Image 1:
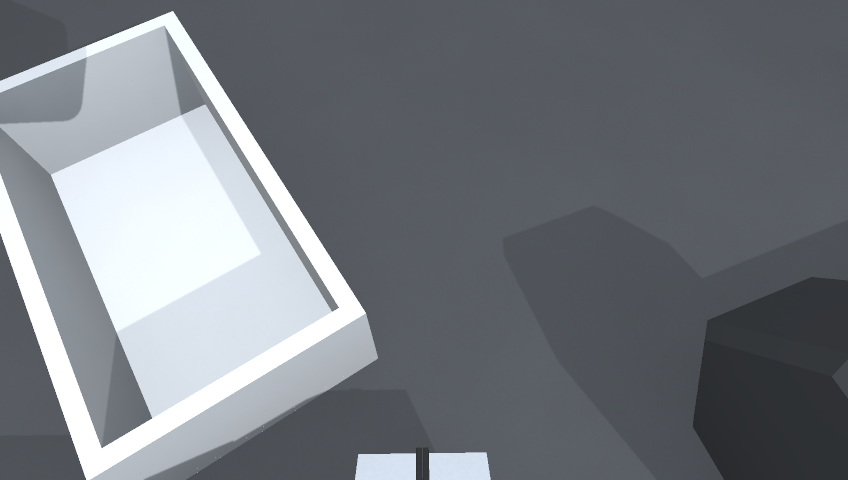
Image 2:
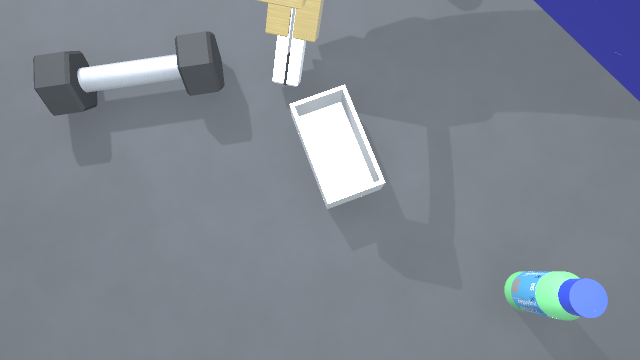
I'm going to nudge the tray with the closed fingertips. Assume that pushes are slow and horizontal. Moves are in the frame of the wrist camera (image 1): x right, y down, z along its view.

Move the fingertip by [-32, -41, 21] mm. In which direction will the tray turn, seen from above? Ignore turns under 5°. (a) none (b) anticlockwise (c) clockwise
b

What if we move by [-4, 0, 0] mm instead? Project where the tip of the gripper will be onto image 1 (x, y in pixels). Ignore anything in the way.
[403, 477]
